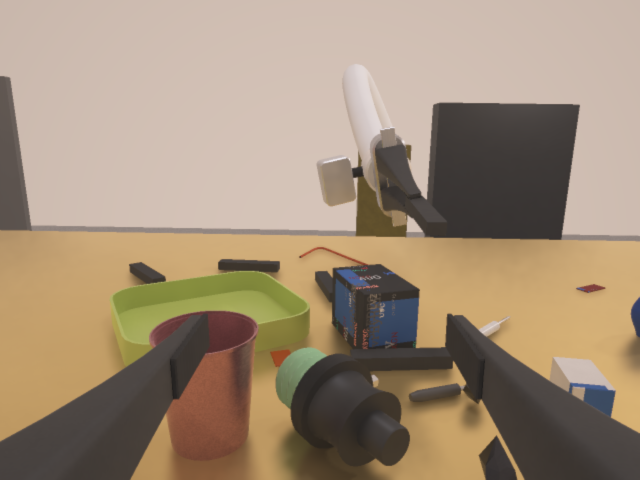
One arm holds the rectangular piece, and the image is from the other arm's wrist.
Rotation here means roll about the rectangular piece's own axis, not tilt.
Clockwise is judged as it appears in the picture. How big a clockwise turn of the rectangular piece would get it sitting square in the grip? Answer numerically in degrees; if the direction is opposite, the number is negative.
-11

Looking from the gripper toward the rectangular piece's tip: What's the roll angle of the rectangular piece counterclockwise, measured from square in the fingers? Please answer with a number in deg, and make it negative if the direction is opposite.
11

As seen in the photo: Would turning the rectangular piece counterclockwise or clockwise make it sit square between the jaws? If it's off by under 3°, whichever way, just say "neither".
Counterclockwise
